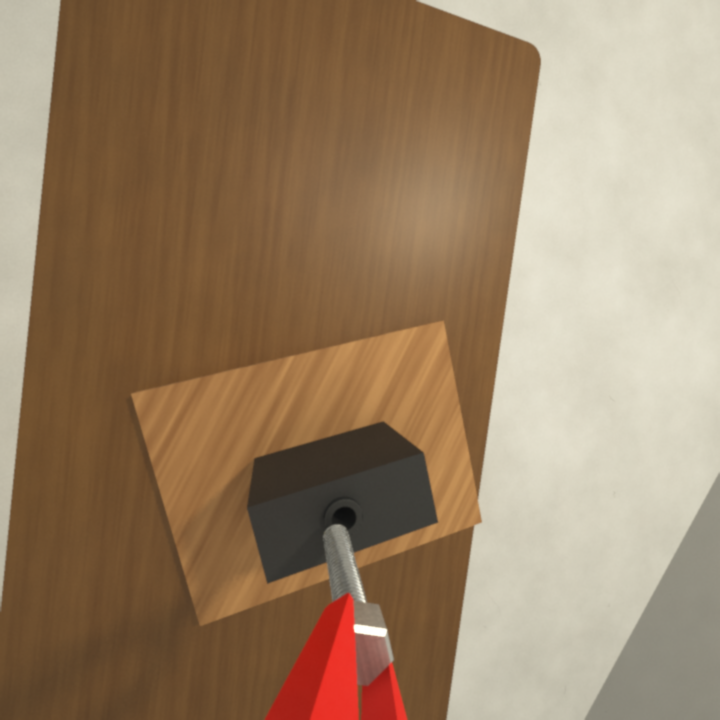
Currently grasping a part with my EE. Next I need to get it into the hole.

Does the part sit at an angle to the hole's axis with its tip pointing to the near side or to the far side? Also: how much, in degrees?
1.4° to the near side
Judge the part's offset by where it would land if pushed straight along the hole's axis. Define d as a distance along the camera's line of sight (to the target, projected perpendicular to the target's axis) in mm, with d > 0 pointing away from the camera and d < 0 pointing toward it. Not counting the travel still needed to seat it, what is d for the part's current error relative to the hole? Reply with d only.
3.0
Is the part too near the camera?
No
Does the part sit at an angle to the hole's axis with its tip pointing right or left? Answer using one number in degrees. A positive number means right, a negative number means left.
3.1
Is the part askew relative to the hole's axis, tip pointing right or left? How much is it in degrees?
3.1° right
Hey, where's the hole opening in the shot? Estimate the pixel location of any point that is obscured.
[344, 518]
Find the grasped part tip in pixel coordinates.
[335, 535]
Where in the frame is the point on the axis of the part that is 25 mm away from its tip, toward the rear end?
[344, 579]
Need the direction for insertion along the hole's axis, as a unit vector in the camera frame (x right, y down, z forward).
[-0.23, -0.06, 0.97]
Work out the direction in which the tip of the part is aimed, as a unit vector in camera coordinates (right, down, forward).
[-0.18, -0.10, 0.98]
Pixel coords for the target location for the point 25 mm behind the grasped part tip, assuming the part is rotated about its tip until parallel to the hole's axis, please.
[348, 576]
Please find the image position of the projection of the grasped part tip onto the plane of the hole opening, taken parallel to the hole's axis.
[334, 530]
